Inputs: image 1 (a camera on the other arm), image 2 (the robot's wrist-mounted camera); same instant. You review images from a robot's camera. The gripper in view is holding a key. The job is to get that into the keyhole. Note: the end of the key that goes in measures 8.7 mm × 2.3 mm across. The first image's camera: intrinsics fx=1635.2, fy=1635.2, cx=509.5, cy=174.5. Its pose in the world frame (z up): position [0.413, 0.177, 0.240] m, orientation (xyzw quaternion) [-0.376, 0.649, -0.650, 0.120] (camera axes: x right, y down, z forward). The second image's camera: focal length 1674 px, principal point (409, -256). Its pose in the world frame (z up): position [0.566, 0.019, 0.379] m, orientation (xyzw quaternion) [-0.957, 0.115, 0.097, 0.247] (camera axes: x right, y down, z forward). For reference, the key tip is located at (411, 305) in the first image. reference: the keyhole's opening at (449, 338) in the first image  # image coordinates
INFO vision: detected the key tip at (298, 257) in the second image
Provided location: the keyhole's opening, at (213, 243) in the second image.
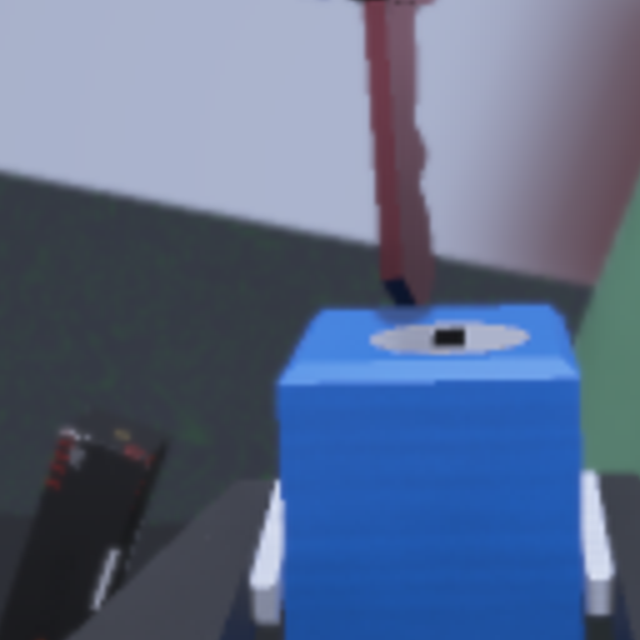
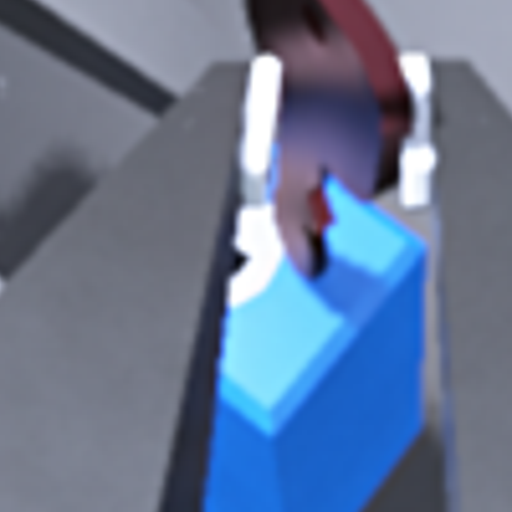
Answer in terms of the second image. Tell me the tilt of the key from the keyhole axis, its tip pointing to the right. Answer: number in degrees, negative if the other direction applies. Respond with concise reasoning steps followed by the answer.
Tip at (298, 257)
30 mm back along its center line: (316, 118)
If it were straight, that would be at (284, 112)
The difference has a component of 31.1 px to the right
At about 10.82 px/mm, that's 31.1 / 10.82 = 2.9 mm
Its rear end leans asin(2.9 / 30) = 6° that way, so its tip points to the left
Answer: -6
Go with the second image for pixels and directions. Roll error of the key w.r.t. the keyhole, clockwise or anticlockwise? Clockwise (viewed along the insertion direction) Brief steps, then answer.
Across its tip, its midline runs from (288, 263) to (307, 252)
Matched to the keyhole, that would run from (291, 265) to (305, 250)
So it's rolled about 20° clockwise
Answer: Clockwise
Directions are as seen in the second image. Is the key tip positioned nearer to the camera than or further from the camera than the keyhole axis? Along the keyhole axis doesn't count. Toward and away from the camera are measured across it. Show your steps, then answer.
The second image: tip at (298, 257), keyhole at (213, 243)
The first image: tip at (411, 305), keyhole at (449, 338)
Let g be the gap along the axis, d the offset away from the second image's camera, and s the offset to the right in the second image
s ≈ 8.7 mm
In the second image it looks -3.3 mm out along the axis: 0.45 g + 0.89 d - 0.05 s = -3.3
In the first image it looks 3.2 mm out along the axis: 0.98 g - 0.14 d + 0.13 s = 3.2
Solving: g = 1.5 mm, d = -4.0 mm
Answer: Nearer
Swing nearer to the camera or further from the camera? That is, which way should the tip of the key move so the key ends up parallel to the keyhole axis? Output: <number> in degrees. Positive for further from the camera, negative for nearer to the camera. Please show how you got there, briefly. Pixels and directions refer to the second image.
Tip at (298, 257)
30 mm back along its center line: (316, 118)
If it were straight, that would be at (284, 112)
The difference has a component of 9.6 px nearer to the camera
At about 9.52 px/mm, that's 9.6 / 9.52 = 1.0 mm
Its rear end leans asin(1.0 / 30) = 2° that way, so its tip points further from the camera
Answer: -2
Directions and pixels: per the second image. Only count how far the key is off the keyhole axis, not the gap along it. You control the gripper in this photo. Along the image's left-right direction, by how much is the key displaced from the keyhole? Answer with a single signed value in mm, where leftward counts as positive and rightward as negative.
-8.7 mm
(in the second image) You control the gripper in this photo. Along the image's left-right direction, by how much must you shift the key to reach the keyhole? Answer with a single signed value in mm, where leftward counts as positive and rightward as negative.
+8.7 mm
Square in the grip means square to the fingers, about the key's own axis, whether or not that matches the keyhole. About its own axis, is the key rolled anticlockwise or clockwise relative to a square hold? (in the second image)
Anticlockwise
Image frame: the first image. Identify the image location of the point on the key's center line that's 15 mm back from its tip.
(401, 151)
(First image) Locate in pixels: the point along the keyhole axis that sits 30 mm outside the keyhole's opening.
(442, 10)
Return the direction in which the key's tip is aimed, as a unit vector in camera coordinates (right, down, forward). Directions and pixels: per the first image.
[0.07, 1.00, 0.01]
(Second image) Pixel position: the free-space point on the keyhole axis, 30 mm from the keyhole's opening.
(188, 98)
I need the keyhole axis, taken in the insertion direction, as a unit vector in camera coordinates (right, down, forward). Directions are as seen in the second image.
[-0.01, 0.68, 0.74]
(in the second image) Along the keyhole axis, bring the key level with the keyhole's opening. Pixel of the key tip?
(298, 264)
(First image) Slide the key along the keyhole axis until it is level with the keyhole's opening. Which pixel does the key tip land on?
(412, 321)
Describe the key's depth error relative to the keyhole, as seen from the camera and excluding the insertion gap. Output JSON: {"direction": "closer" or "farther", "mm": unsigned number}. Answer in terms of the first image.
{"direction": "farther", "mm": 8.9}
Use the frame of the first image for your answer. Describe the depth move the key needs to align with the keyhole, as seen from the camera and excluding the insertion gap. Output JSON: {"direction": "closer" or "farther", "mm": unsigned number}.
{"direction": "closer", "mm": 8.9}
